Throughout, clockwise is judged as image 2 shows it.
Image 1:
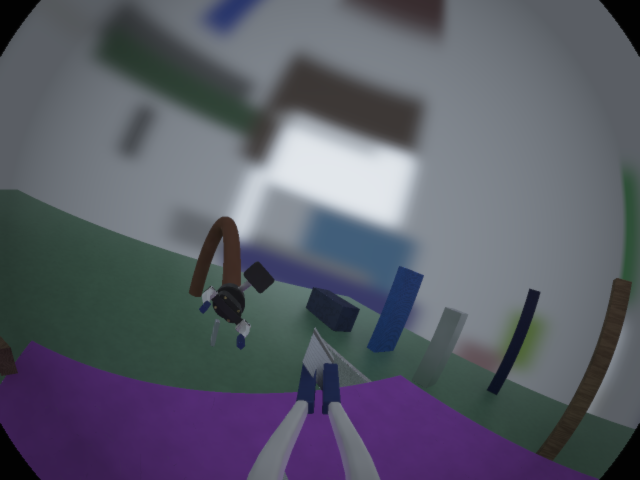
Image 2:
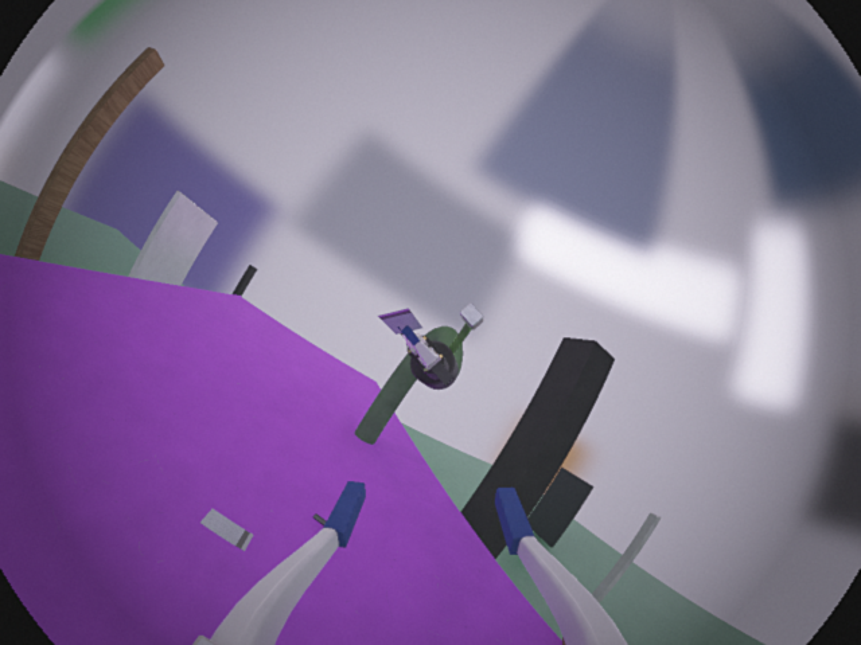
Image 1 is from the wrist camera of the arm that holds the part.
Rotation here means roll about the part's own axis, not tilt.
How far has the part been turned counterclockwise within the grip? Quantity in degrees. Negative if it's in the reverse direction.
-31
